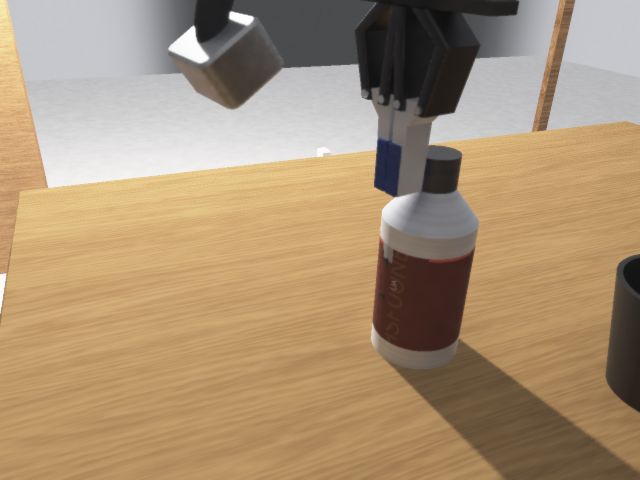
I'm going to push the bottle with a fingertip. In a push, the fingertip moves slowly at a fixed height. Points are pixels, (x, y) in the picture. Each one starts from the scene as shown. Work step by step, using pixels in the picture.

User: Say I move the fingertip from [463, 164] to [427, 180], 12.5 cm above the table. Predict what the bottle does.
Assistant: Center of mass: [422, 271]
The push is 12.5 cm up, and the edge of the base is 3.0 cm past the center of mass.
Tipping takes table friction over about 0.2, and most tables have more.
Answer: It starts to tip over.

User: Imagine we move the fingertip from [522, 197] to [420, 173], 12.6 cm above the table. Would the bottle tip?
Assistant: Center of mass: [422, 271]
The push is 12.6 cm up, and the edge of the base is 3.0 cm past the center of mass.
Tipping takes table friction over about 0.2, and most tables have more.
Answer: Yes

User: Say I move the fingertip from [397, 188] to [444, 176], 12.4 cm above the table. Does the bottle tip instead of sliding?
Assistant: Center of mass: [422, 271]
The push is 12.4 cm up, and the edge of the base is 3.0 cm past the center of mass.
Tipping takes table friction over about 0.2, and most tables have more.
Answer: Yes
